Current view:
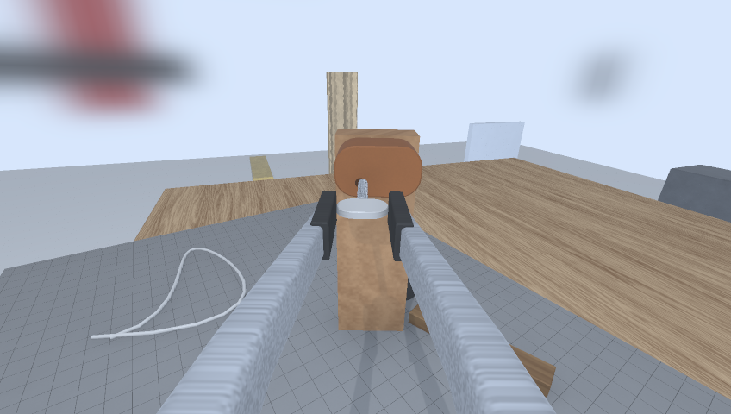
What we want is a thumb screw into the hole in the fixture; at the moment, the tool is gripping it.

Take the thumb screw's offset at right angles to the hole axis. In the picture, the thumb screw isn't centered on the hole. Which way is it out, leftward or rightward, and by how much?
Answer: Rightward, 1.4 mm
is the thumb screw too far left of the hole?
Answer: no
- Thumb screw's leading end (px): (362, 183)
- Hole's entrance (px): (360, 182)
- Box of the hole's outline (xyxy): [355, 178, 365, 187]
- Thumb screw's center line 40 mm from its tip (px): (362, 214)
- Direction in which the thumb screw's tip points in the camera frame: [0.00, -0.39, 0.92]
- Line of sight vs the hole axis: 18.3 deg
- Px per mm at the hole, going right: 1.9
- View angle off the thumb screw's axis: 18.3 deg
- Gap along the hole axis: 0.2 mm
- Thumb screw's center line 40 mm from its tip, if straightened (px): (362, 214)
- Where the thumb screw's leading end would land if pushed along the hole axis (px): (362, 182)
